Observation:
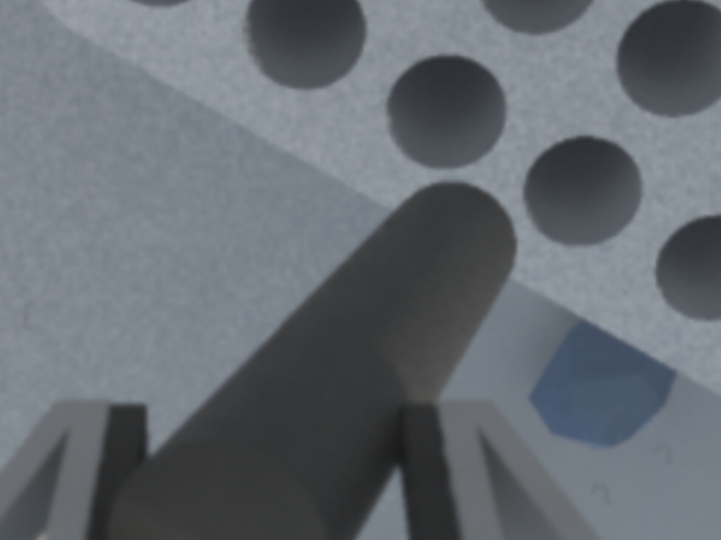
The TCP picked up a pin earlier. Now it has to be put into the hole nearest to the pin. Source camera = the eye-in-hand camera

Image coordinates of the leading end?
(451, 246)

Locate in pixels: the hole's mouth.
(446, 113)

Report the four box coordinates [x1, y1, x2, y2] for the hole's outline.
[385, 54, 506, 169]

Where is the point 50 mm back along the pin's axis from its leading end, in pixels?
(342, 387)

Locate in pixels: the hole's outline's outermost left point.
(385, 117)

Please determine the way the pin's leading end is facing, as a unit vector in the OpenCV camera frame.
[0.23, -0.30, 0.92]

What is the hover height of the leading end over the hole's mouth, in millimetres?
31.4 mm

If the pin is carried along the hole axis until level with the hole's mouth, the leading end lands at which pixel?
(444, 124)

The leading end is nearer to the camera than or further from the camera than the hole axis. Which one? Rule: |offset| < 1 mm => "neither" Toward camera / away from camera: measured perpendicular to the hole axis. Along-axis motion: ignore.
further

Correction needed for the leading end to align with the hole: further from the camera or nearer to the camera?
nearer

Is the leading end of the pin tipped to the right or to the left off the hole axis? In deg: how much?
right, 9 degrees

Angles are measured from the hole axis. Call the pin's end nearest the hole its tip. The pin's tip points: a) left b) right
b

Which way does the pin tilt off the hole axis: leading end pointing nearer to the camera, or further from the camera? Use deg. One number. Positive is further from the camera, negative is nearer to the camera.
14

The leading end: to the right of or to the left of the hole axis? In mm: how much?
left, 0.3 mm

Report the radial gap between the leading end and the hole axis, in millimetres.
1.3 mm
